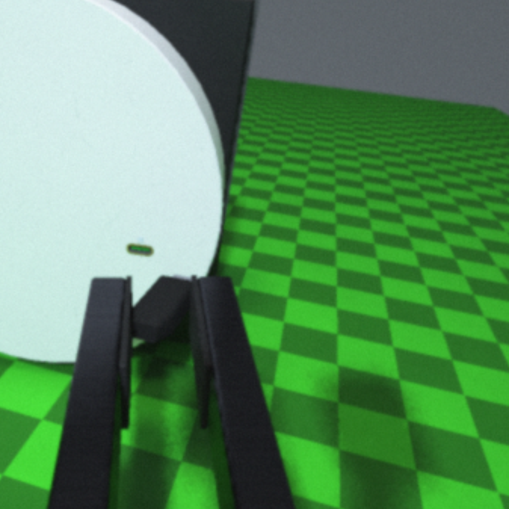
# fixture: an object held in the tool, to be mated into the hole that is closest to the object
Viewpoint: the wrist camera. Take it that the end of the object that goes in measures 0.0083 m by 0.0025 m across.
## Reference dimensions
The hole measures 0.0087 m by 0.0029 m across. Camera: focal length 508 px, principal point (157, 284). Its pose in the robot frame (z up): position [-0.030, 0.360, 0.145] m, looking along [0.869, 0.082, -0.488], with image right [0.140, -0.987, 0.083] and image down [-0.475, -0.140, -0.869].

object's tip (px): (184, 279)
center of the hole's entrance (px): (139, 249)
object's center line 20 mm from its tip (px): (160, 310)
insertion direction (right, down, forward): [0.14, -0.47, 0.87]
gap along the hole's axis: 24 mm
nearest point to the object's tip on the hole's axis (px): (127, 281)

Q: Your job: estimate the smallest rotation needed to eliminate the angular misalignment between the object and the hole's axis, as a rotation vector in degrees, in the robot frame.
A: [0, 1, 14]

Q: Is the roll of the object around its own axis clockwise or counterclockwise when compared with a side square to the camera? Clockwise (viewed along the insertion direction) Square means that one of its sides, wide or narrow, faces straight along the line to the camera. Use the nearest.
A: counterclockwise

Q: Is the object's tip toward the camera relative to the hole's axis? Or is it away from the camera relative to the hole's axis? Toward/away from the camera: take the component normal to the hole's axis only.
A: toward

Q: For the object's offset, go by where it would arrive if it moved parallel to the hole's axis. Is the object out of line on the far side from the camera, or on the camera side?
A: On the camera side, 7 mm.

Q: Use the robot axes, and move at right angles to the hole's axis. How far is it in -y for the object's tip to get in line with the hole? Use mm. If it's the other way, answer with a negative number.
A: -18

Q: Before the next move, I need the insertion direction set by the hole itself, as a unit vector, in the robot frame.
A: [1.00, 0.00, 0.00]

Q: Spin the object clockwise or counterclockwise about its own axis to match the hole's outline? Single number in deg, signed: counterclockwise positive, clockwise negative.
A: -4

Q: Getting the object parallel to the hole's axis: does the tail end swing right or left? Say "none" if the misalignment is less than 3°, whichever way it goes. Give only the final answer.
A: right

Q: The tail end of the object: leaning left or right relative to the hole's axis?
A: left
